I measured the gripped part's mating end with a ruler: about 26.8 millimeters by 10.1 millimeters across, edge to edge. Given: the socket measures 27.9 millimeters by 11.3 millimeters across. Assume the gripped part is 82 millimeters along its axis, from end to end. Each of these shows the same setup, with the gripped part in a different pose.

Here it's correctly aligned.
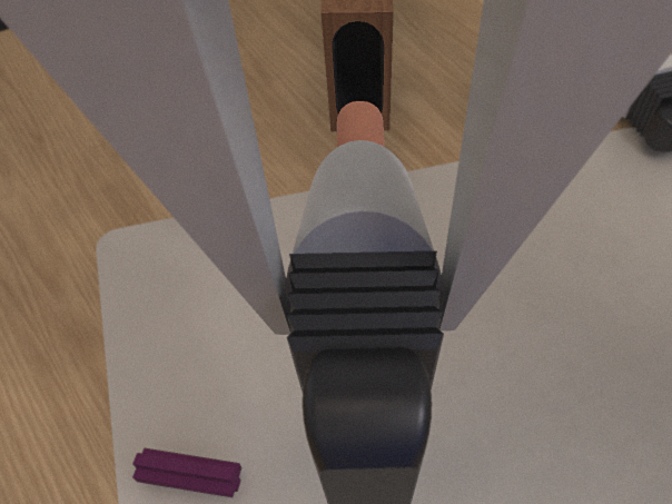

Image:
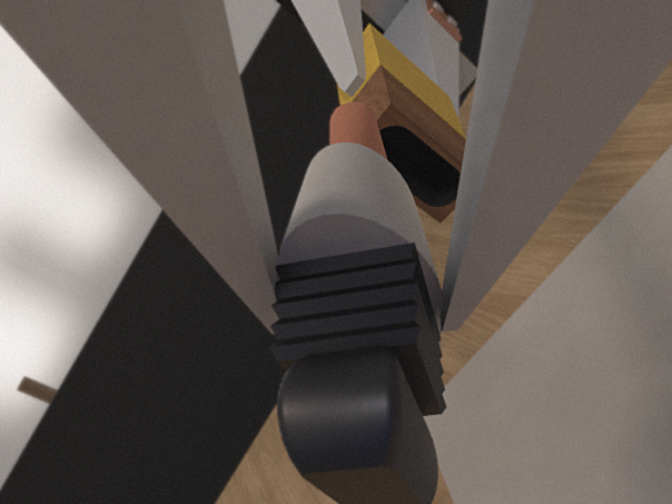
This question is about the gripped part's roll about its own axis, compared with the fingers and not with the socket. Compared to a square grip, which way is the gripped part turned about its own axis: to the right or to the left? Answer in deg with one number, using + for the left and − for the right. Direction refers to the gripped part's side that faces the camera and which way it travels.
13
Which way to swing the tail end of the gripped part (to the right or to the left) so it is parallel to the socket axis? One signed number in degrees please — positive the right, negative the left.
8
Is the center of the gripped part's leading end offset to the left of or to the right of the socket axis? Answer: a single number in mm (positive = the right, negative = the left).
-11.8
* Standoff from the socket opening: 6.5 mm

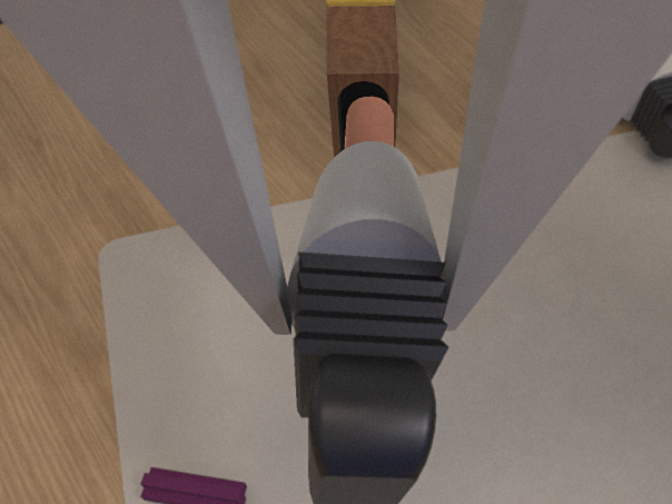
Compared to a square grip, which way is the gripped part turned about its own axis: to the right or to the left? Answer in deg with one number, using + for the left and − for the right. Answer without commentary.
-6
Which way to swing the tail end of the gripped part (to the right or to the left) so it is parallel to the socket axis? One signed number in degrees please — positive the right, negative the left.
2
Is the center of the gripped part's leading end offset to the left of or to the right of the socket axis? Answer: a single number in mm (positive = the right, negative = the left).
0.6
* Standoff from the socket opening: 10.8 mm

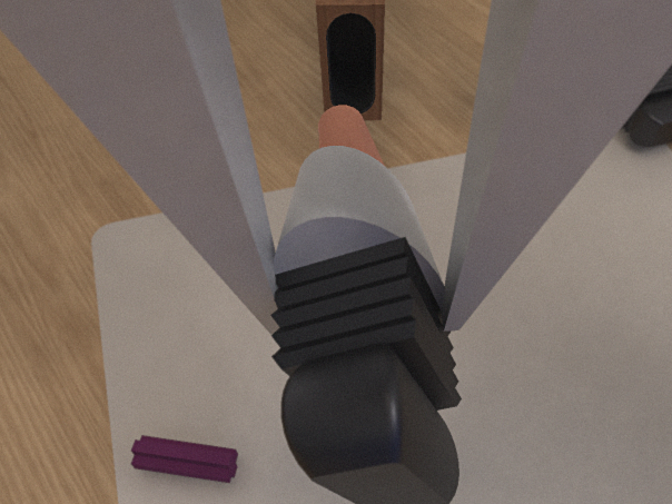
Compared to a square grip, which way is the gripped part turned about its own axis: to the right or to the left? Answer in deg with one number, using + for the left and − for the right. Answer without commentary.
19
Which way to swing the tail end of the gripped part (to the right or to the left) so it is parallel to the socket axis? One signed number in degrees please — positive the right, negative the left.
-3
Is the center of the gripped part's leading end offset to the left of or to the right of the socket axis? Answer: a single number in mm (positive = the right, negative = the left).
-0.1
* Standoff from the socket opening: 30.1 mm

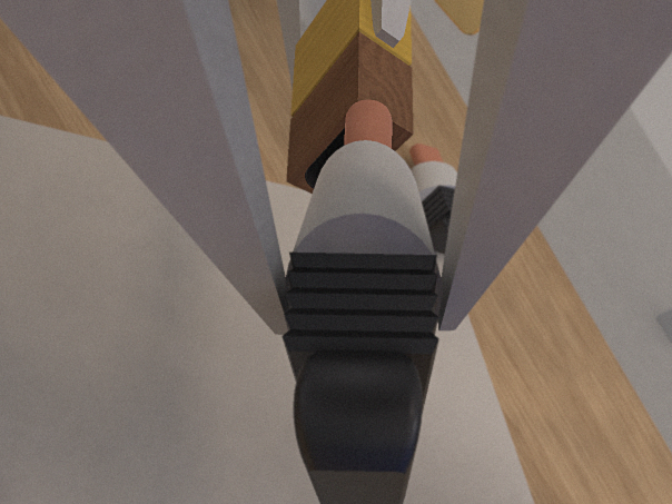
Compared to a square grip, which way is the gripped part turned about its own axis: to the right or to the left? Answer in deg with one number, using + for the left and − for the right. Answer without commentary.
0
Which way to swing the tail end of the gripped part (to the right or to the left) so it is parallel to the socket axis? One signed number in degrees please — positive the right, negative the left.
1
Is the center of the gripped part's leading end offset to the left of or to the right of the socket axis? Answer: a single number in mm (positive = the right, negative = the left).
5.3
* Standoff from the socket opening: 4.6 mm

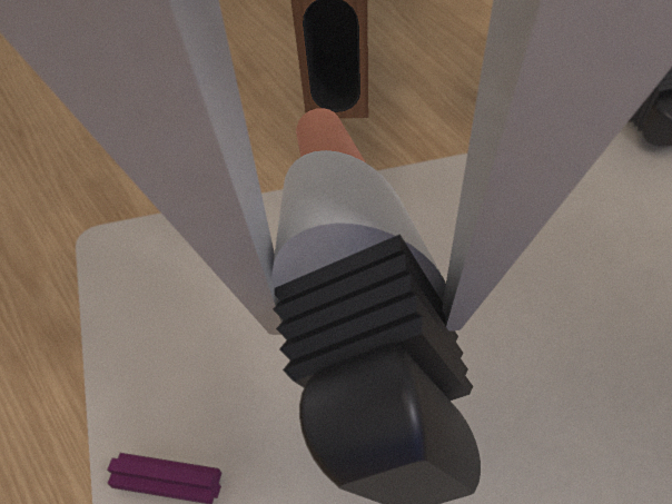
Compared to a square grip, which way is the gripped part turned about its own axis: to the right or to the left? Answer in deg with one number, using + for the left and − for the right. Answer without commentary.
22
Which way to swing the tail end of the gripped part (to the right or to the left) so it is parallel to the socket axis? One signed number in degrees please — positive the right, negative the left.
-10
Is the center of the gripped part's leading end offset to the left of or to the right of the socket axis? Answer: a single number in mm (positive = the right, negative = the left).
0.2
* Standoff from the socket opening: 18.7 mm

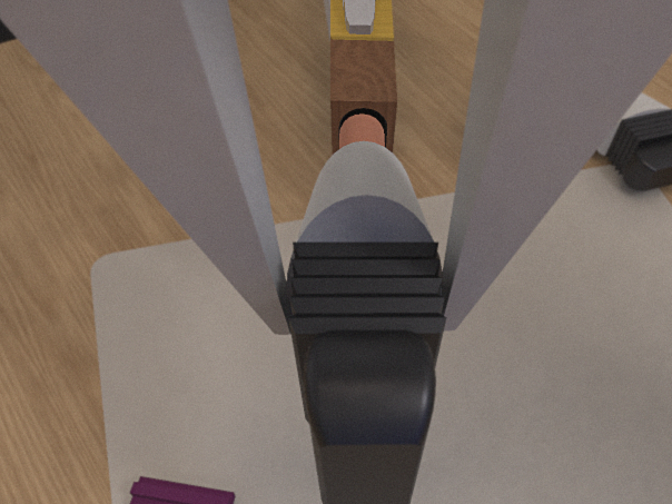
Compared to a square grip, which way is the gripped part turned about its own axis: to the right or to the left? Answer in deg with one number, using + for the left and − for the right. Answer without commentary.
-2
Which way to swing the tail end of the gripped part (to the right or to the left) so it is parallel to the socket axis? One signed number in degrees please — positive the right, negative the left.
0
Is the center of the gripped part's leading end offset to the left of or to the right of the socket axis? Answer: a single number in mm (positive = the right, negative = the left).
-0.3
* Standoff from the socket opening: 13.1 mm

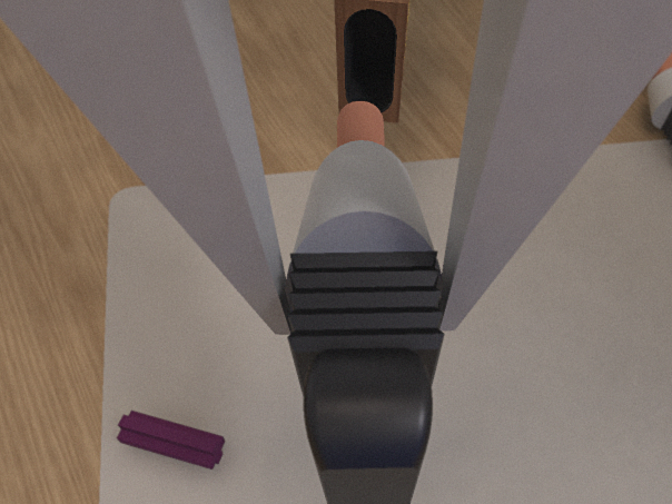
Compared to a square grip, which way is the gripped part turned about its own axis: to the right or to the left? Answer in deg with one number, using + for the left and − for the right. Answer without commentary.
0
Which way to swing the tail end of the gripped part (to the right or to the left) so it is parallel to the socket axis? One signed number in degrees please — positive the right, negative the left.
-6
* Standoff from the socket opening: 22.4 mm
